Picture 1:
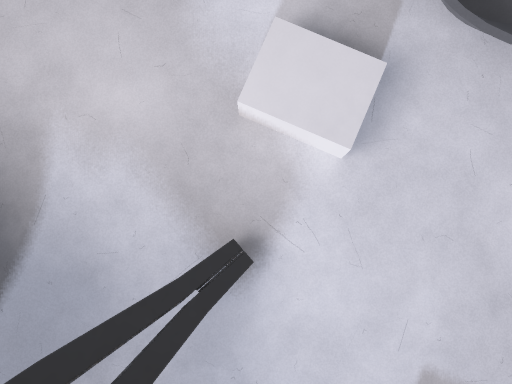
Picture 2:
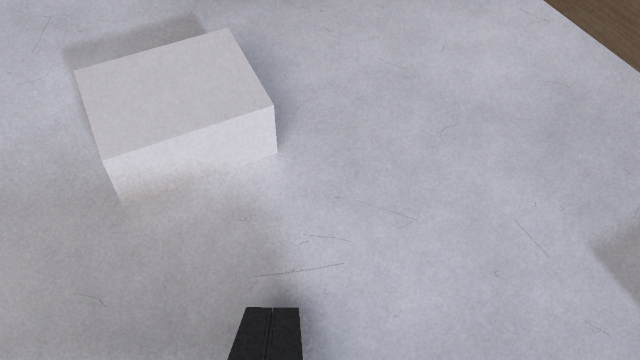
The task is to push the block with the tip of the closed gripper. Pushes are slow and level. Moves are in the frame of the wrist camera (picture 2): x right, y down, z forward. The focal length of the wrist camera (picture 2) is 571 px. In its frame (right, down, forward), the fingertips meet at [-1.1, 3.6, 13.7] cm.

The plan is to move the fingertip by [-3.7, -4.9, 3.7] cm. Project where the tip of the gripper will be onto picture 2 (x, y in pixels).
[161, 137]

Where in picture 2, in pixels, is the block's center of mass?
[178, 112]

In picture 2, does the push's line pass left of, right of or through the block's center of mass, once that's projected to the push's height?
Left of it

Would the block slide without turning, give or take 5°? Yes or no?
No
